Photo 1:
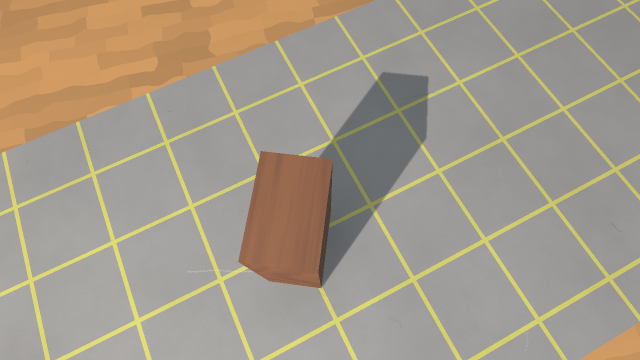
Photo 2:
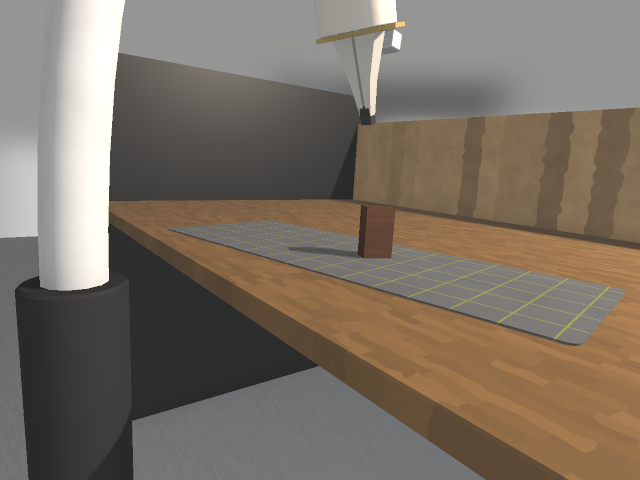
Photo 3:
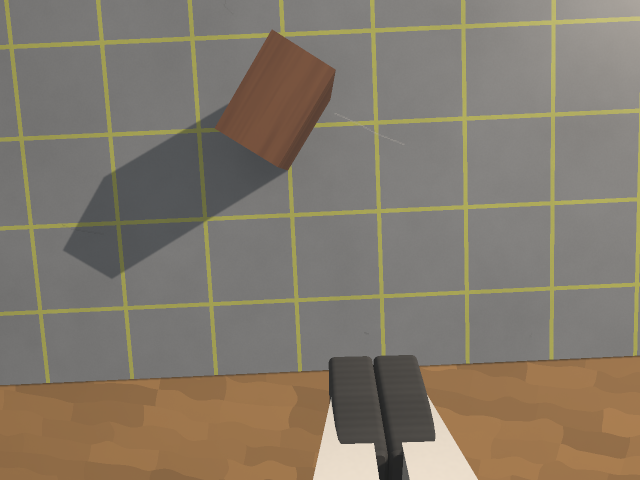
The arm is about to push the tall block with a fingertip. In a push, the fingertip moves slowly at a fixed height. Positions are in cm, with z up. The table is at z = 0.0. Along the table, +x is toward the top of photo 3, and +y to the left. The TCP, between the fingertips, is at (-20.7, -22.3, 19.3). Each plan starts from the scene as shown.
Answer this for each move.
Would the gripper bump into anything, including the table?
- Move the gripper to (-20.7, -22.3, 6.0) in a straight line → No
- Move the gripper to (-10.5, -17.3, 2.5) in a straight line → Yes
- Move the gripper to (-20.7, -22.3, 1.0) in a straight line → No
